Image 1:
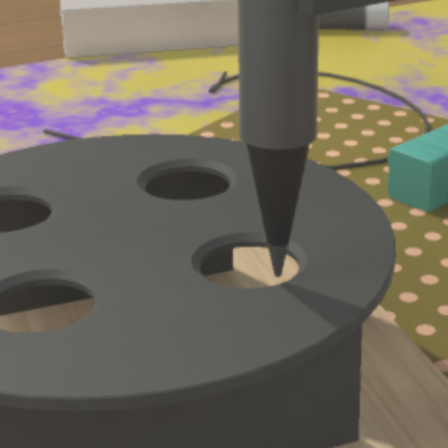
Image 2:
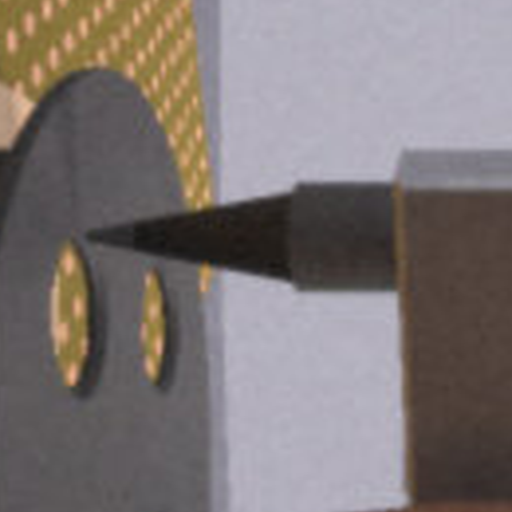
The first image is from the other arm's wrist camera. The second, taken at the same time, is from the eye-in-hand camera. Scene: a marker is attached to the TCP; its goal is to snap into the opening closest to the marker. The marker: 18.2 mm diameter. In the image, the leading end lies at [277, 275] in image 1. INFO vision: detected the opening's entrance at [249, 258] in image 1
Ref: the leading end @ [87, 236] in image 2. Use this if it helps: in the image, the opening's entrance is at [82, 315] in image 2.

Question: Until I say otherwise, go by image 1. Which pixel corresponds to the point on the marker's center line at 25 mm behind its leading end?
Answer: [278, 181]
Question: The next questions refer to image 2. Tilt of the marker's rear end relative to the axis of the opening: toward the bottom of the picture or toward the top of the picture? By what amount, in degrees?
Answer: 1° down
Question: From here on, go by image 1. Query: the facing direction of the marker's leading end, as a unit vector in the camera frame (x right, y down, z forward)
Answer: [0.00, 0.92, 0.39]
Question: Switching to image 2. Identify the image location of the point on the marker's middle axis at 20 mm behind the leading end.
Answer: [198, 236]
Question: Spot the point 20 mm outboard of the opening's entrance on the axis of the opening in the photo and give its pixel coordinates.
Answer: [193, 315]
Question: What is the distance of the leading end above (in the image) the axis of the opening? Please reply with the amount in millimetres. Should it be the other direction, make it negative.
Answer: 13.5
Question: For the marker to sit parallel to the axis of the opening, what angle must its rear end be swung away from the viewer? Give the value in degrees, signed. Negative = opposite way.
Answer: 1
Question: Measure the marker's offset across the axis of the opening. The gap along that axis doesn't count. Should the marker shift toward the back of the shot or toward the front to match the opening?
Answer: Toward the back
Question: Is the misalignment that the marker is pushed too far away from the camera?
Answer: No
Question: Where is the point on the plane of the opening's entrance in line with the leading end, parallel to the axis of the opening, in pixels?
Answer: [78, 236]
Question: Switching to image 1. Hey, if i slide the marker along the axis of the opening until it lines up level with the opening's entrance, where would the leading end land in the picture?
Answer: [277, 281]
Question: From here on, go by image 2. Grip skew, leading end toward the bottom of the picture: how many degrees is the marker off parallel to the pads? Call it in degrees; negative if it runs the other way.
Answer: 0
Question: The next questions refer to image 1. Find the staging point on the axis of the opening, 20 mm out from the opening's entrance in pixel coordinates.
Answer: [247, 188]
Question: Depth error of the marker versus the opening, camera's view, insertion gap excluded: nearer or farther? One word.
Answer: nearer
